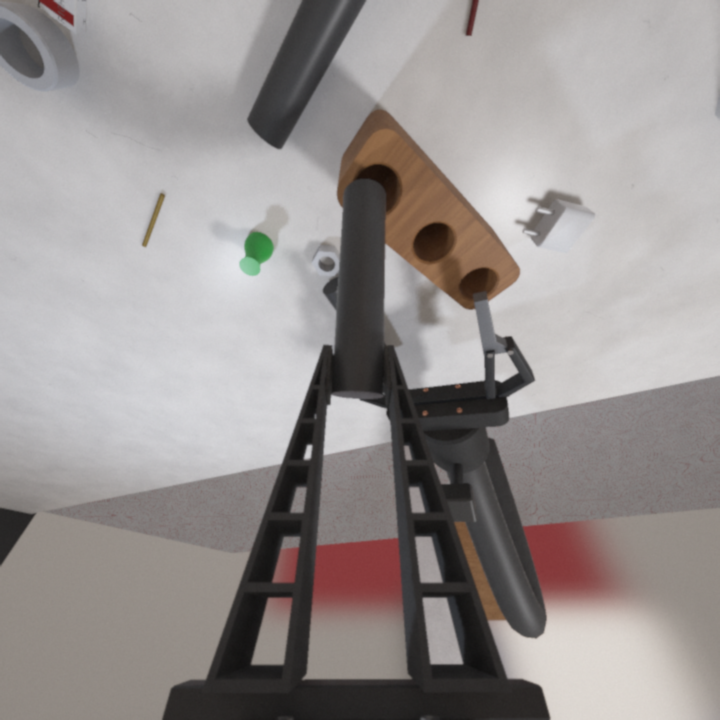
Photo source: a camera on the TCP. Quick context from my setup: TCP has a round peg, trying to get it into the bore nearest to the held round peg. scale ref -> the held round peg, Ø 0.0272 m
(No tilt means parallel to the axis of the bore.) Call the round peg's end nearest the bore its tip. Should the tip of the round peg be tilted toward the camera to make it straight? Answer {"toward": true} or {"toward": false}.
{"toward": false}

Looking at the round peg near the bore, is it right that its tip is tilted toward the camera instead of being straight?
Yes

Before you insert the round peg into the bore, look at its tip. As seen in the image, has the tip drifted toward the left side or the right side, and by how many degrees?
The right side, 5 degrees

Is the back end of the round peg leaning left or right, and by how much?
Left, 5°

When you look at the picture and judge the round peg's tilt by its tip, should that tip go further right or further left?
The tip should go further left.

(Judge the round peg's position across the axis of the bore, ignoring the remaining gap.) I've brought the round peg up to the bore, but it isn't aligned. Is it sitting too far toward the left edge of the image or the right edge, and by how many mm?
The left edge, 8.1 mm

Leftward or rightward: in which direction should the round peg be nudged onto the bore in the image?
Rightward
